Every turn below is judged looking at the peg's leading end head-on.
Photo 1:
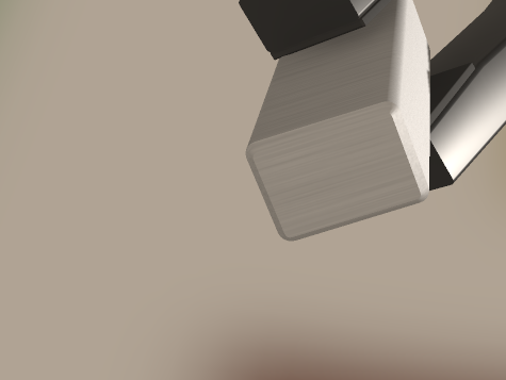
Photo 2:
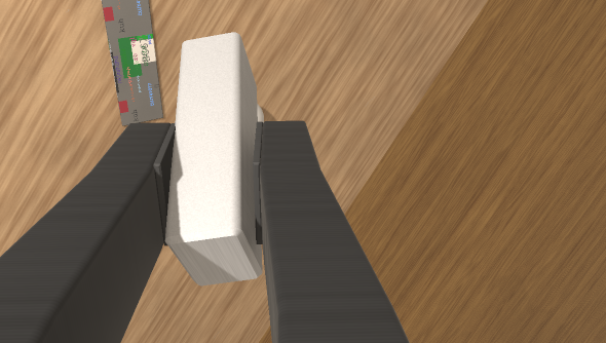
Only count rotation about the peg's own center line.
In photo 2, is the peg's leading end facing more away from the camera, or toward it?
Away
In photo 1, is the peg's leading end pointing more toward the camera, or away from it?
Toward
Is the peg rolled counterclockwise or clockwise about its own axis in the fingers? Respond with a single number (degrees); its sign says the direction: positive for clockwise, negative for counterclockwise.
10
